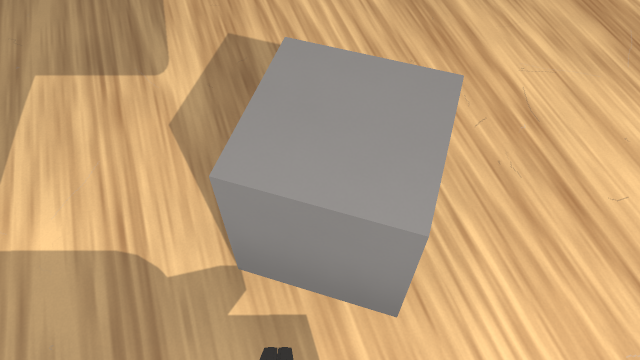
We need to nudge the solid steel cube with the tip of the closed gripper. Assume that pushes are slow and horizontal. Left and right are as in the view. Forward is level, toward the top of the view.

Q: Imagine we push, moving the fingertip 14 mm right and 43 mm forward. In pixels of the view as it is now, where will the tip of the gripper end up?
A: [330, 210]

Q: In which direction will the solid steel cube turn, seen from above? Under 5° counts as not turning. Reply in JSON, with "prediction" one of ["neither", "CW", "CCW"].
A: {"prediction": "neither"}
